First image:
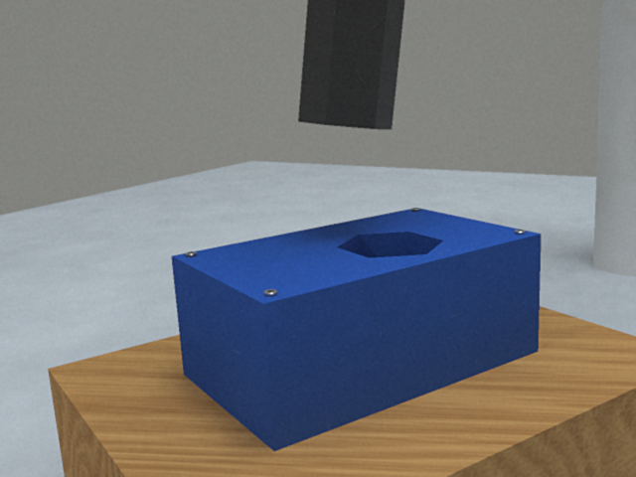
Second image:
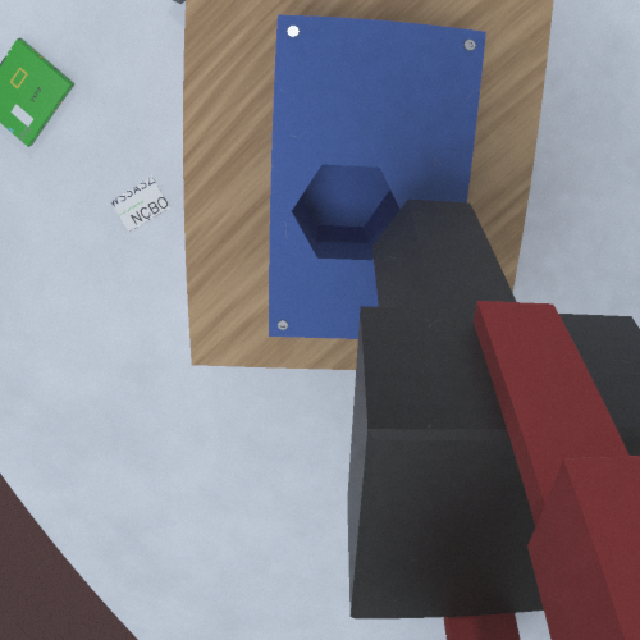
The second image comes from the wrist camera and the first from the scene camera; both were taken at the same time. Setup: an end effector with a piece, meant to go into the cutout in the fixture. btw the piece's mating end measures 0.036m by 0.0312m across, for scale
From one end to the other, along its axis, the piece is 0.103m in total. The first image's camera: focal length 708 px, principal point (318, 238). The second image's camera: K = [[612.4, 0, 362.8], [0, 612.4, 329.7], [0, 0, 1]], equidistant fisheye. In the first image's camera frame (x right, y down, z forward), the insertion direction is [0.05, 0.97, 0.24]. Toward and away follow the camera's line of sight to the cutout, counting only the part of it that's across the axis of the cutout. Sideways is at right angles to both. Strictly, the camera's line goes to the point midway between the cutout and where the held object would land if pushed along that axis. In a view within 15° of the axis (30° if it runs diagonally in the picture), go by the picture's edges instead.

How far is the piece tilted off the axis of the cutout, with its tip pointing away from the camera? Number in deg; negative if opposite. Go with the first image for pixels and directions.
-4

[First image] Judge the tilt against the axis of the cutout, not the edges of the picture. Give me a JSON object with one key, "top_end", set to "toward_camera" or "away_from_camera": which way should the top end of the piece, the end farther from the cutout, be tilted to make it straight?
{"top_end": "toward_camera"}

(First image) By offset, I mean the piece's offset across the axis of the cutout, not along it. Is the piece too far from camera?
Yes

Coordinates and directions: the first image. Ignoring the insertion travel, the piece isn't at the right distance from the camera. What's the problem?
It's too far from the camera.

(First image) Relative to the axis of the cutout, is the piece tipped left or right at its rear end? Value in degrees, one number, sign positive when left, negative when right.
-8

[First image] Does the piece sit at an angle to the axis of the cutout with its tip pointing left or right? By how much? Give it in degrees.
Left, 8°
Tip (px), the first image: (345, 125)
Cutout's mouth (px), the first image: (390, 243)
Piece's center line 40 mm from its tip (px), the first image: (355, 16)
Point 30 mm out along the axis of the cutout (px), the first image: (388, 163)
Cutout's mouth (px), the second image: (347, 213)
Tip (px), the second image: (433, 249)
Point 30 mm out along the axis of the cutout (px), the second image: (352, 239)
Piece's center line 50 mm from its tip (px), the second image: (461, 350)
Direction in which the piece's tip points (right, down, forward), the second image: [-0.04, -0.57, 0.82]
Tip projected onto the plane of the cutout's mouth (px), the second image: (411, 211)
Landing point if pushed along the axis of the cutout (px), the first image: (349, 234)

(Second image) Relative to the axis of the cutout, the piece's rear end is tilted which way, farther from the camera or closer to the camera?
Farther
